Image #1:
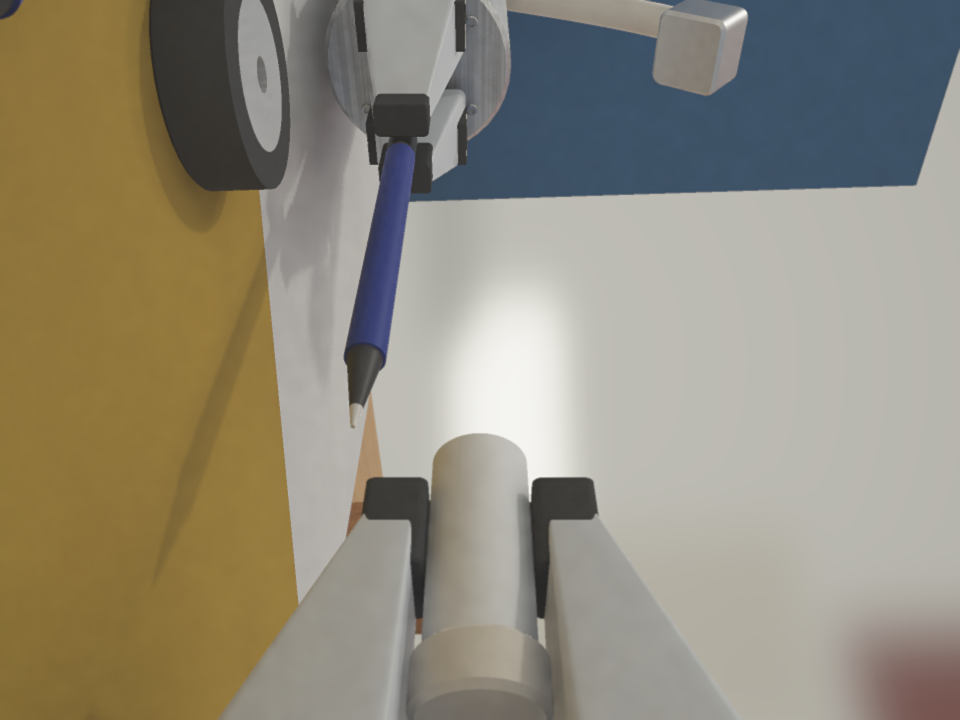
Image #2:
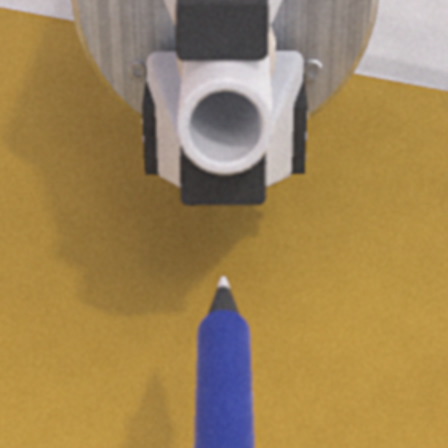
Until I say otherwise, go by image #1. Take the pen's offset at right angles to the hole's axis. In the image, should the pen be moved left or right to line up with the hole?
Right

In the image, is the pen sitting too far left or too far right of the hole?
Left

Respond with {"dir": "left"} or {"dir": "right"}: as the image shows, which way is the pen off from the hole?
{"dir": "left"}

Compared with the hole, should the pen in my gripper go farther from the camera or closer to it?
It should go closer to the camera.

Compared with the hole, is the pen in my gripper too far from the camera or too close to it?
It's too far from the camera.

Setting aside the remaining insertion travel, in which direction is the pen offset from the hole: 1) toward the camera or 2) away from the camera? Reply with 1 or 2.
2
